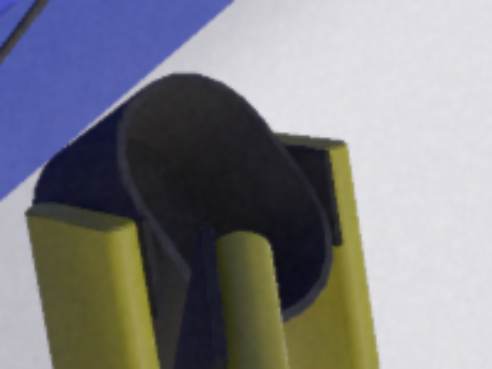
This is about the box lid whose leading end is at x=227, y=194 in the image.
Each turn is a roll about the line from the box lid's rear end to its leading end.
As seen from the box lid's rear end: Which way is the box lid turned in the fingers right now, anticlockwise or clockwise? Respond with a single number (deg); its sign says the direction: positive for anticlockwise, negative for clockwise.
-13
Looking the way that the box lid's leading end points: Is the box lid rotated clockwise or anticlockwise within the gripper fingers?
clockwise
